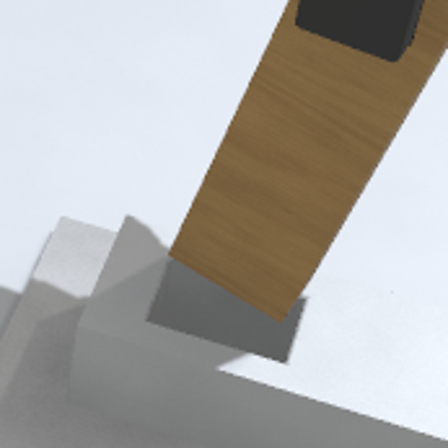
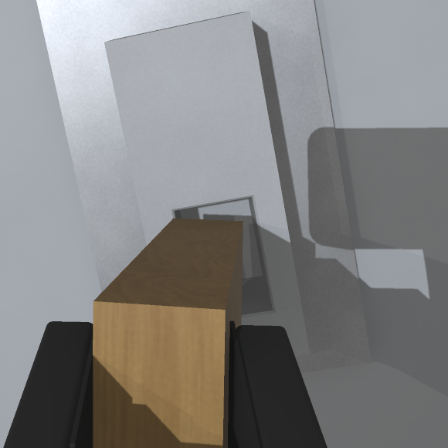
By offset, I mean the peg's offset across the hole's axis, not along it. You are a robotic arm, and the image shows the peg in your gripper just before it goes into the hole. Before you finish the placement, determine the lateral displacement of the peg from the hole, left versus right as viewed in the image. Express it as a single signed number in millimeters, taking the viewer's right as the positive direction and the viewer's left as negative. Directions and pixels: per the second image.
-5.6 mm

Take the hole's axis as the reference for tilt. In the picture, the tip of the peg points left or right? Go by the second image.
right

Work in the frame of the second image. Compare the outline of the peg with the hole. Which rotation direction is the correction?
Counterclockwise

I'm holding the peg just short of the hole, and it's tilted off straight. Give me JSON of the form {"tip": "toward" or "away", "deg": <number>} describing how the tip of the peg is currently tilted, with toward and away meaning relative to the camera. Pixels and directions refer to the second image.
{"tip": "away", "deg": 9}
